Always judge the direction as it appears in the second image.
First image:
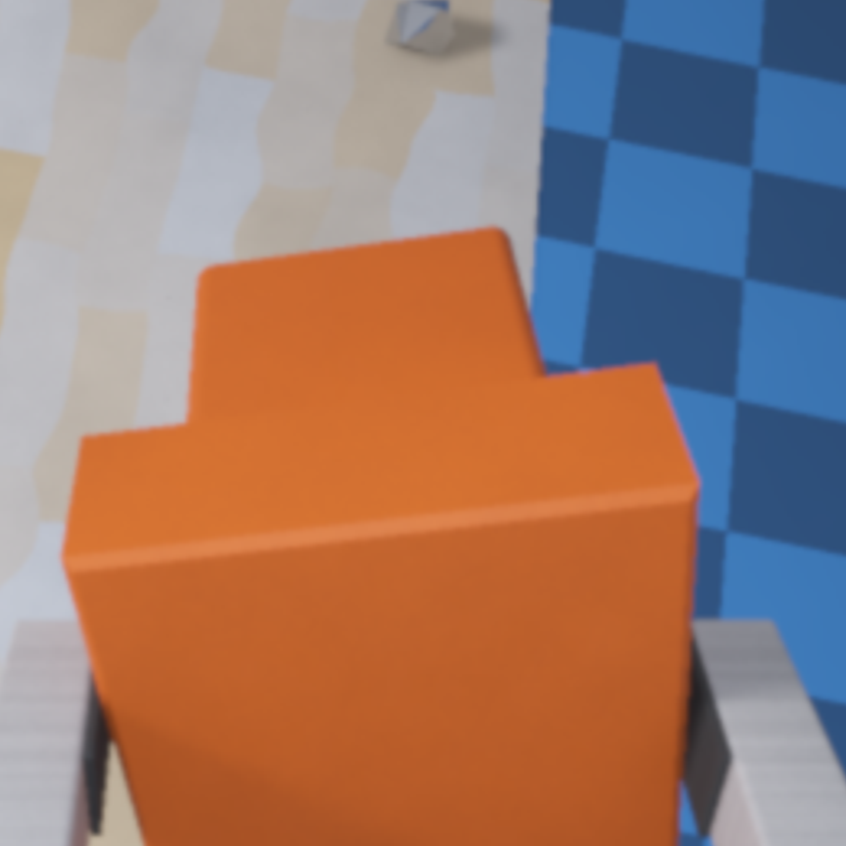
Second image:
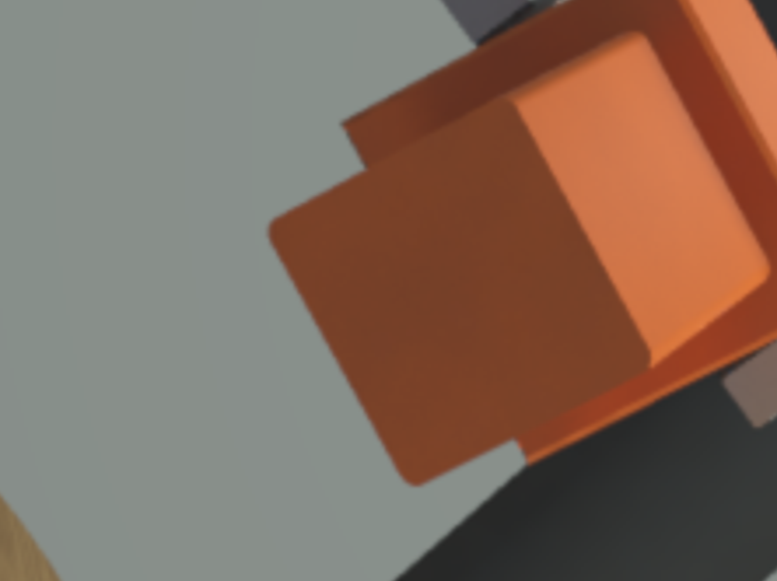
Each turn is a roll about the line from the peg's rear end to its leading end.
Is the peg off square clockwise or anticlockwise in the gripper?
clockwise
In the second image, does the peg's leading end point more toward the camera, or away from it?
toward
